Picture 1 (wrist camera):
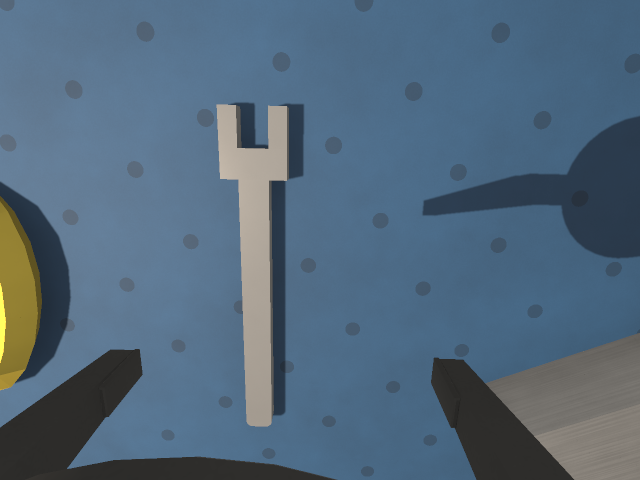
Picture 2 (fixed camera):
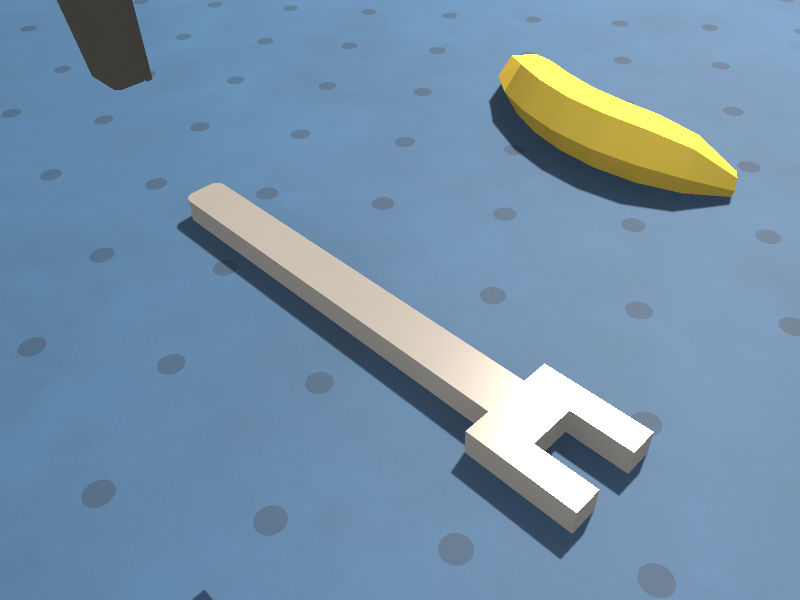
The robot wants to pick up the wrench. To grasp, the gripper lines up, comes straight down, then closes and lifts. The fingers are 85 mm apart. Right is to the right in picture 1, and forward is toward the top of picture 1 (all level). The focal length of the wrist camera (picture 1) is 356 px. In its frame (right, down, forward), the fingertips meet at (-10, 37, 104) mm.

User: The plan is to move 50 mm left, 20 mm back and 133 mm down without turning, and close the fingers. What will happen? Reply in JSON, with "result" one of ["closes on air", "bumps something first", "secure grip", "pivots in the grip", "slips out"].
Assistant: {"result": "secure grip"}

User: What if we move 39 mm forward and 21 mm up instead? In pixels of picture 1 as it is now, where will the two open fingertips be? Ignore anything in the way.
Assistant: (69, 256) and (475, 267)

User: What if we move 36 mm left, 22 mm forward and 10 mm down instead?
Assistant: (30, 277) and (308, 285)
